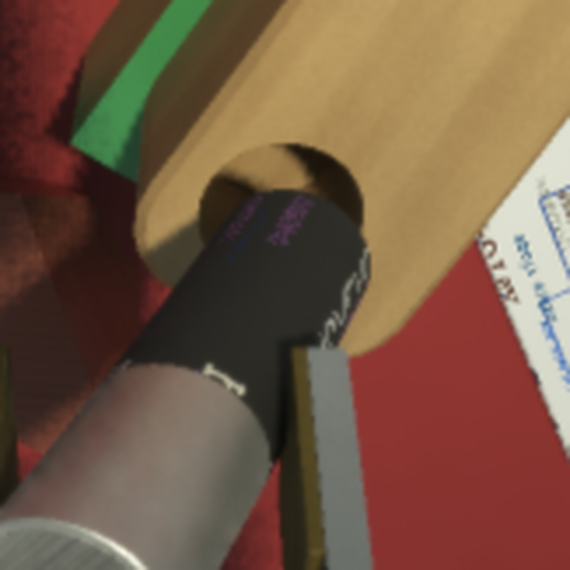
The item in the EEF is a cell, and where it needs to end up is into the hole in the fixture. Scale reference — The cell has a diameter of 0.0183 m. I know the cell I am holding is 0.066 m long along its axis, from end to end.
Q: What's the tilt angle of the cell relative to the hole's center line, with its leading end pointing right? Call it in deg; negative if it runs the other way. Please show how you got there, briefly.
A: Leading end at [294, 257]
50 mm back along its center line: [134, 507]
If it were straight, that would be at [328, 525]
The difference has a component of 191.8 px left
At about 11.64 px/mm, that's 191.8 / 11.64 = 16.5 mm
Its tail end leans asin(16.5 / 50) = 19° that way, so its leading end points right
So: 19

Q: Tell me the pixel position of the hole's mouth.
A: [281, 216]

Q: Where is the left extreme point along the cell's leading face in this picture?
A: [218, 255]

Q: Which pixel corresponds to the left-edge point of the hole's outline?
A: [198, 227]

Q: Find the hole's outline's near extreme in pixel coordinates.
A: [272, 143]

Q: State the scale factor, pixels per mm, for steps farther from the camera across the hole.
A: 7.1

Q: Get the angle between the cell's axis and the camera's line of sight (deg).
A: 32

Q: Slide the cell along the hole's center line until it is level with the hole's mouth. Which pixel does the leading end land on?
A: [288, 216]
